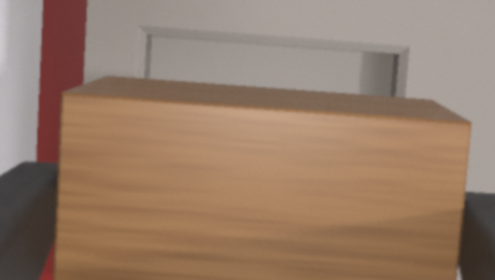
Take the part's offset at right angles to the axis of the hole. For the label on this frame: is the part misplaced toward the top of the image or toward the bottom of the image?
Bottom

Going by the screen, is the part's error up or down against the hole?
The error is down on the screen.

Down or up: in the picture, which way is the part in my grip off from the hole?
down
